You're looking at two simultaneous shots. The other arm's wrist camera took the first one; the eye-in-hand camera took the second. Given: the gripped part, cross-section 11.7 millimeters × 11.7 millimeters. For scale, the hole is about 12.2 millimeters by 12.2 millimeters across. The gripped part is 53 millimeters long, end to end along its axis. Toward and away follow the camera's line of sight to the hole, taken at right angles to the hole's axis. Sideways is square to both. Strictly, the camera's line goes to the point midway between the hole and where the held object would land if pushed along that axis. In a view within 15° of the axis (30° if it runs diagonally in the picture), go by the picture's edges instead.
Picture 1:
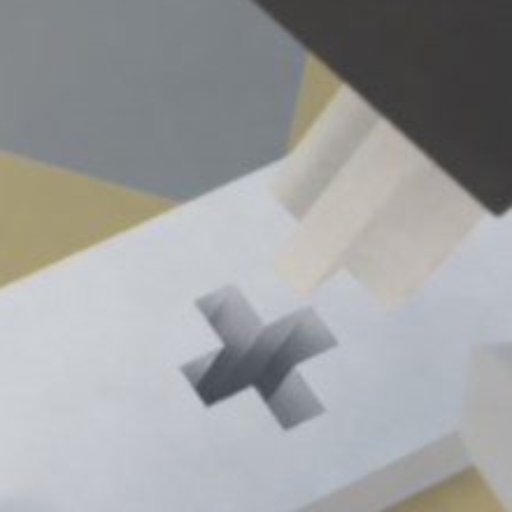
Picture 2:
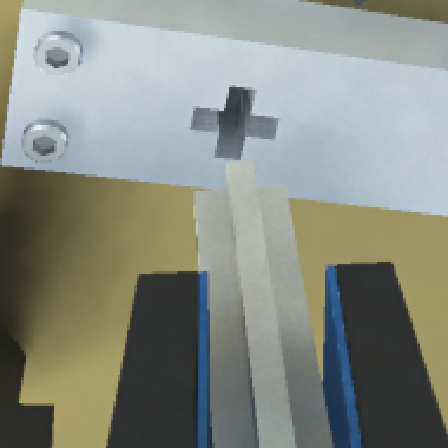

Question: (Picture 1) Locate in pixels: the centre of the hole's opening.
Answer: [259, 355]
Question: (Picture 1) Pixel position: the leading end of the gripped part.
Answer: [338, 241]
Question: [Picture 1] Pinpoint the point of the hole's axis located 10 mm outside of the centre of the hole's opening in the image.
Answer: [305, 291]
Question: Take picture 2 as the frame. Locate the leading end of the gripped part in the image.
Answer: [239, 195]
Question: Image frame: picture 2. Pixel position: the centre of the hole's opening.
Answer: [234, 123]
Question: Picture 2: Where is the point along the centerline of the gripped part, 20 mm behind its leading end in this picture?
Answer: [253, 305]
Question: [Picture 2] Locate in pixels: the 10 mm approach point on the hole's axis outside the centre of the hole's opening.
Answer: [237, 164]
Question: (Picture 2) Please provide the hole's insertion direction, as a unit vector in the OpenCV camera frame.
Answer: [-0.15, -0.46, 0.88]
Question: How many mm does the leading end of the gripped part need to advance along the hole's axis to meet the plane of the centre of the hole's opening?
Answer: 17.0 mm
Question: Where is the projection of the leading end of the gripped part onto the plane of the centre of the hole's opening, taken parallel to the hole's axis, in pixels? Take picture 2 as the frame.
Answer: [234, 123]
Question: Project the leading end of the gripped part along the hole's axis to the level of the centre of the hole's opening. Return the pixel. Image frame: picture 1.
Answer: [257, 354]
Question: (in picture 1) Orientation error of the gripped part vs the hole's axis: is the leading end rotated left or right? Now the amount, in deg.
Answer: 3 degrees left
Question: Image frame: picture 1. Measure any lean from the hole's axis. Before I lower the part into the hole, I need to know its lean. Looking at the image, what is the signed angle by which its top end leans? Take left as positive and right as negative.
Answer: -3°
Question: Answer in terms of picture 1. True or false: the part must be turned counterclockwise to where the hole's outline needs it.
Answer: False
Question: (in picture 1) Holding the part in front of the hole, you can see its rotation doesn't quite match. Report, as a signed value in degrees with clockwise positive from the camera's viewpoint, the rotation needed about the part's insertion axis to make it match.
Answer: +11 degrees
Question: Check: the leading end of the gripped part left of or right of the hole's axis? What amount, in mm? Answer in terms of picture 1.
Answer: 0.2 mm left
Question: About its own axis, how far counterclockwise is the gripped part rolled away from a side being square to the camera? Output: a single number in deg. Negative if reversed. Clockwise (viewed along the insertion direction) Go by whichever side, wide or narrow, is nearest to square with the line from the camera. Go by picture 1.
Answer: -10
